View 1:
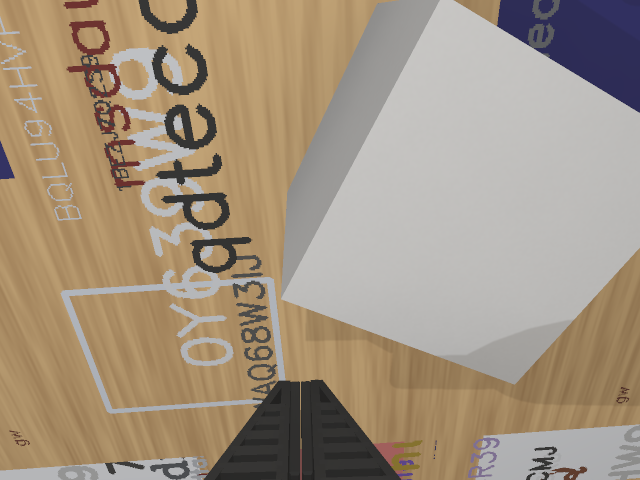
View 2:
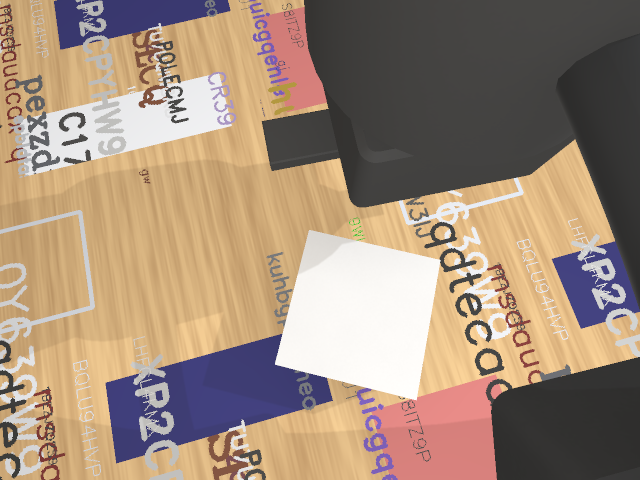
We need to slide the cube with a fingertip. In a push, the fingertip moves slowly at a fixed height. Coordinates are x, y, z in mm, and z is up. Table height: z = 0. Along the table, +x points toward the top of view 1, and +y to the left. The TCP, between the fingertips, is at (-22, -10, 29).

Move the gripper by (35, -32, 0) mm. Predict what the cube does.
It slides, and turns counterclockwise by about 25° (seen from above).

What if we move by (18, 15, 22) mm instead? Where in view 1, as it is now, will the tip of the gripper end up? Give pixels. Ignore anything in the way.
(222, 412)

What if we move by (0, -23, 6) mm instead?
(390, 405)

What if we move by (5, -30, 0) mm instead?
(418, 370)

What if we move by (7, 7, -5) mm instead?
(273, 357)
